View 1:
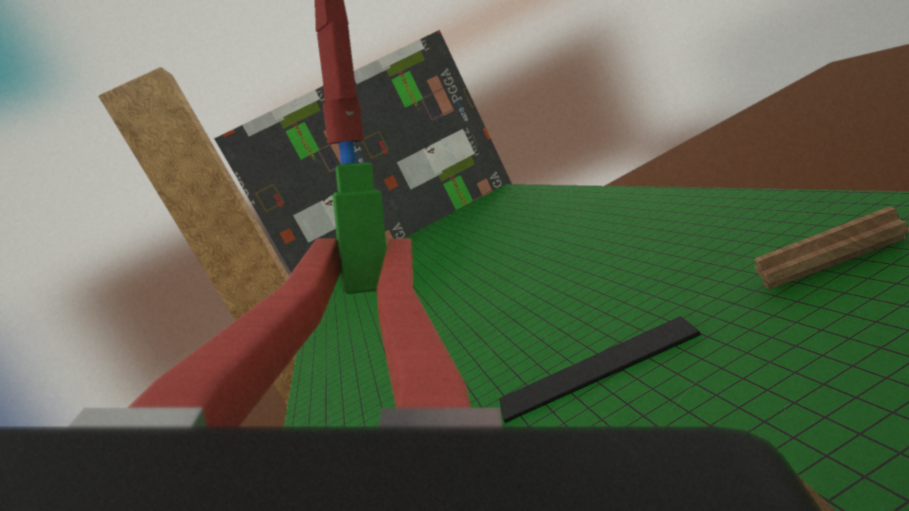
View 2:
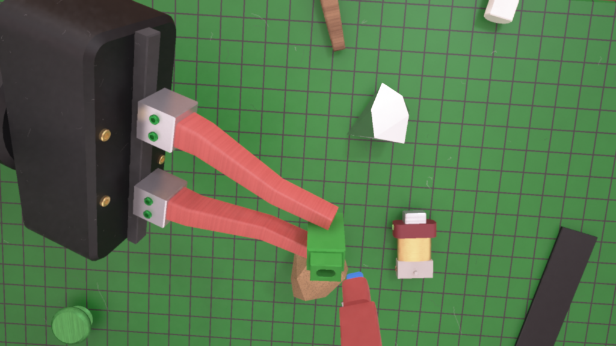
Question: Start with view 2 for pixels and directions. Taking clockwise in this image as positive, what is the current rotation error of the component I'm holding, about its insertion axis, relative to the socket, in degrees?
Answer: -17°

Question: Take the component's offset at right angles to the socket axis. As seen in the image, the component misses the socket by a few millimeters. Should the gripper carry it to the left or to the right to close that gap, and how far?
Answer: To the left, 10.5 mm

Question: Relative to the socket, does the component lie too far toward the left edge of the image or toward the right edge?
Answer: It lies too far toward the right edge.
